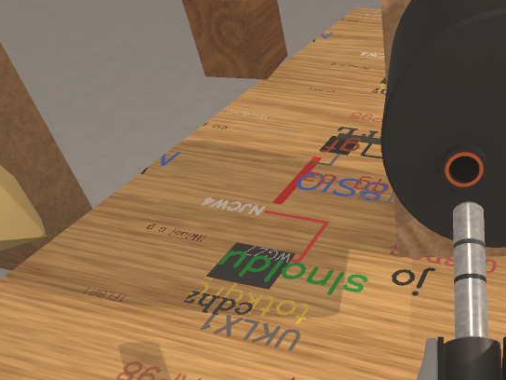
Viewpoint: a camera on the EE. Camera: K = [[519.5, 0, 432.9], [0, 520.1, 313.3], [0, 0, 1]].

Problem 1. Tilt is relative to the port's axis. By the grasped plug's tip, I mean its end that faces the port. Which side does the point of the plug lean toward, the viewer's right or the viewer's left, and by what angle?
The viewer's right, 4°
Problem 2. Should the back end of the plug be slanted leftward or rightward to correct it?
It should be slanted rightward.
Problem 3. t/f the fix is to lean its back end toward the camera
true
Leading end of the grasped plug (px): (468, 207)
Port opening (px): (464, 169)
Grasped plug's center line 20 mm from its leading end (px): (470, 296)
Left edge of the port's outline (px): (448, 171)
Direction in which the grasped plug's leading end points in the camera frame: [0.00, -0.94, 0.35]
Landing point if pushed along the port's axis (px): (464, 169)
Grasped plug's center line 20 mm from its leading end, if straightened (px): (474, 270)
